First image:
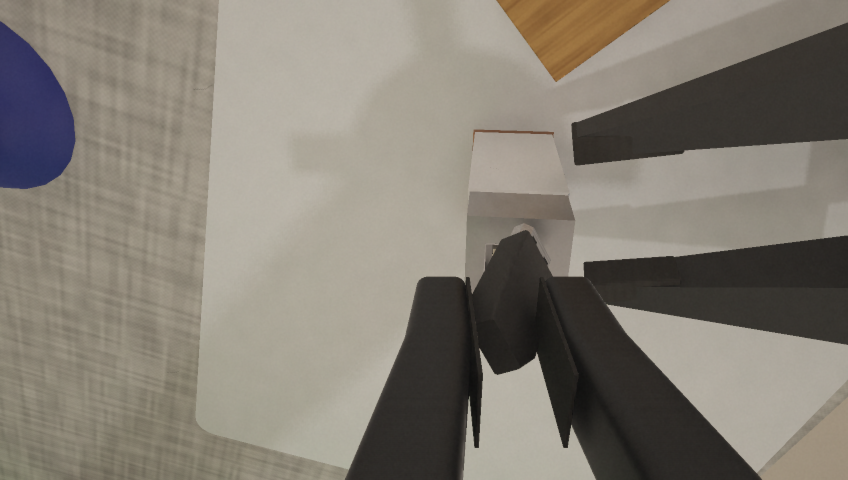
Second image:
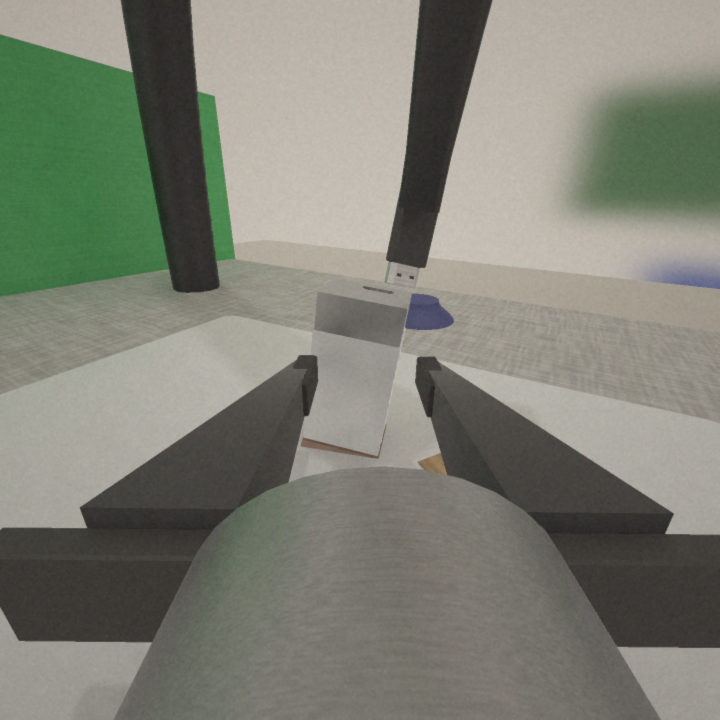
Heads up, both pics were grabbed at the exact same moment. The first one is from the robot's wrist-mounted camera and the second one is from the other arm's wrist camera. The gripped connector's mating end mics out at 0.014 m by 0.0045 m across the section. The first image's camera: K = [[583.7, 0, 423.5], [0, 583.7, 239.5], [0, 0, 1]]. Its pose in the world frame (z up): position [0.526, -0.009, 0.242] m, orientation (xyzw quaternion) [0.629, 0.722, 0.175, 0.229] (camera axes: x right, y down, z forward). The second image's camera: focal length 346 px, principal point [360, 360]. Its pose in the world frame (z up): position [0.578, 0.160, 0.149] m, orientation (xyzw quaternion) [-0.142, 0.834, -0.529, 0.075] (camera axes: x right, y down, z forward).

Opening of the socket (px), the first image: [494, 268]
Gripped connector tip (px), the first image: [534, 246]
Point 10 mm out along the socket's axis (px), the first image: [494, 287]
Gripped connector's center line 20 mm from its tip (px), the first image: [520, 283]
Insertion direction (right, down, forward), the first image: [0.11, -0.44, 0.89]
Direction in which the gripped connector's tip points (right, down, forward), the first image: [0.33, -0.41, 0.85]
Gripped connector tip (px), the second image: [400, 285]
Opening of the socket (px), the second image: [378, 290]
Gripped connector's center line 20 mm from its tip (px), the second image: [411, 237]
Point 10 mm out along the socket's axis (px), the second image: [381, 268]
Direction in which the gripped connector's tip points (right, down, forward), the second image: [-0.19, 0.95, 0.24]
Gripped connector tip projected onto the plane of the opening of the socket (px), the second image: [398, 300]
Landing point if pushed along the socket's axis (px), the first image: [533, 235]

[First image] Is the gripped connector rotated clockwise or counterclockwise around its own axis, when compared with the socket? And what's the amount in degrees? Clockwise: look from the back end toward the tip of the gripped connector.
31.3° counterclockwise

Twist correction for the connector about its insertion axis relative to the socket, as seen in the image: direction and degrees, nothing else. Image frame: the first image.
clockwise 31.3°

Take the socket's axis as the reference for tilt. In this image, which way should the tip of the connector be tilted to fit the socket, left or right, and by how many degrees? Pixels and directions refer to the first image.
Left, 12.6 degrees

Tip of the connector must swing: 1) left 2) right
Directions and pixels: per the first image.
1

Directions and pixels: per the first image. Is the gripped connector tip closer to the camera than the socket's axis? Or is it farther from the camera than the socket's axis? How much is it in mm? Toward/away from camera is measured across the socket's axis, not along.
9.4 mm closer

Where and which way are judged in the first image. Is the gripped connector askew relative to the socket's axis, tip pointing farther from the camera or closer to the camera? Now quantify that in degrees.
2.3° farther

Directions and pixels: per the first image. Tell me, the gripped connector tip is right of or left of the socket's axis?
Right

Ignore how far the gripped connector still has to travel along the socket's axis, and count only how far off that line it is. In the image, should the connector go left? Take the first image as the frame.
Yes

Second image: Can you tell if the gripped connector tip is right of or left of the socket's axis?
Right

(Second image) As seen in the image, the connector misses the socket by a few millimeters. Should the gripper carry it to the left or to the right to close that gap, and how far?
To the left, 9.7 mm
